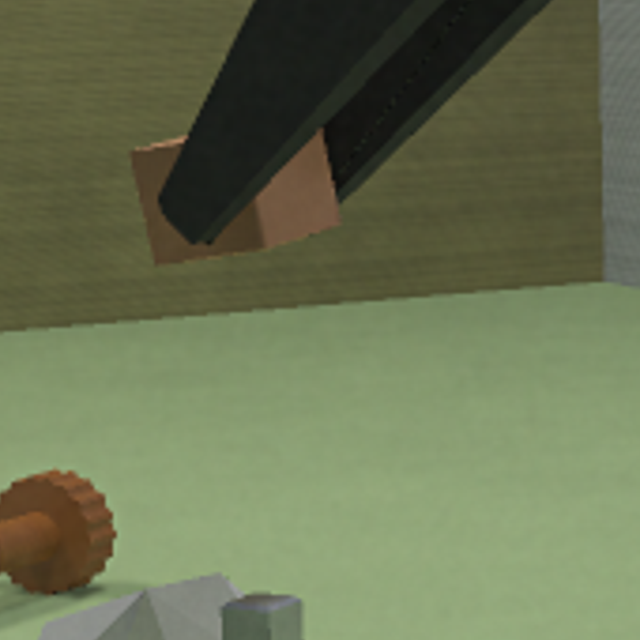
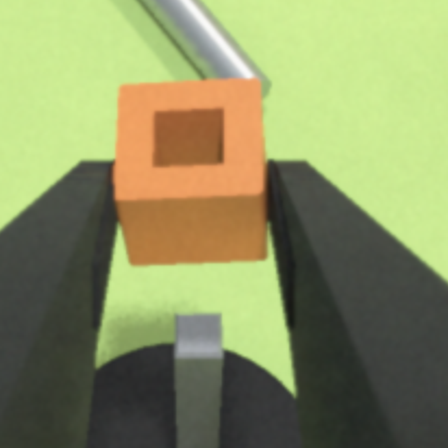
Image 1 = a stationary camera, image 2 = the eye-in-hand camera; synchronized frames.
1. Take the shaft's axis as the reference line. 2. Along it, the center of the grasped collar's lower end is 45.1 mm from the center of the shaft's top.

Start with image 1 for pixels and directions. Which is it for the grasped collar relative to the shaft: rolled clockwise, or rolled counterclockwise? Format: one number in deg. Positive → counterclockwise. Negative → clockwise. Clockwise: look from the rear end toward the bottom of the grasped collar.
0
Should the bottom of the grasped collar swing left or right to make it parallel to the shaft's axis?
left
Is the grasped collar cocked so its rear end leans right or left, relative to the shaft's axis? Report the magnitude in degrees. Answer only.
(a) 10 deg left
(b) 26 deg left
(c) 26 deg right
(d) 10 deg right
a
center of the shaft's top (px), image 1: (261, 599)
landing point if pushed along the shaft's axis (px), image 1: (261, 599)
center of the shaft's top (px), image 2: (198, 333)
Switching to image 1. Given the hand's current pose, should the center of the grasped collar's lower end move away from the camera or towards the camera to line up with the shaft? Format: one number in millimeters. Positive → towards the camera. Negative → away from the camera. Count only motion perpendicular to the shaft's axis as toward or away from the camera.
-0.1
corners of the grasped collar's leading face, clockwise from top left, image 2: (132, 155), (265, 148), (269, 262), (128, 268)
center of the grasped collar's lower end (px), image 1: (249, 245)
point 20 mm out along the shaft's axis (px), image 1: (256, 443)
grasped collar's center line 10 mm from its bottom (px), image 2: (191, 160)
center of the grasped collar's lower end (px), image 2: (198, 207)
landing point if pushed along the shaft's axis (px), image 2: (197, 333)
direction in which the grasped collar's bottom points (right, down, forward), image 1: [0.19, 0.97, 0.15]
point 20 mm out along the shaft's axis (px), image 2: (199, 283)
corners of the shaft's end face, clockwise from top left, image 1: (227, 601), (255, 592), (295, 596), (268, 605)
